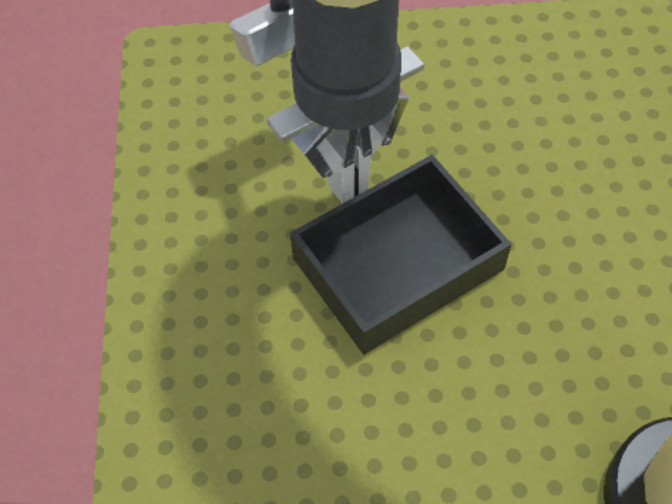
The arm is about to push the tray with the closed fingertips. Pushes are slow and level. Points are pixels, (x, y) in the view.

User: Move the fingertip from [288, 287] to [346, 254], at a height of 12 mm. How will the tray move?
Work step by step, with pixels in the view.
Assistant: In the view, it goes mostly right.
The center of mass is at [398, 255].
The push's line passes above the center of mass.
Pushing right, above the center of mass, turns it clockwise.
Answer: It slides, and turns clockwise by about 5° (seen from above).
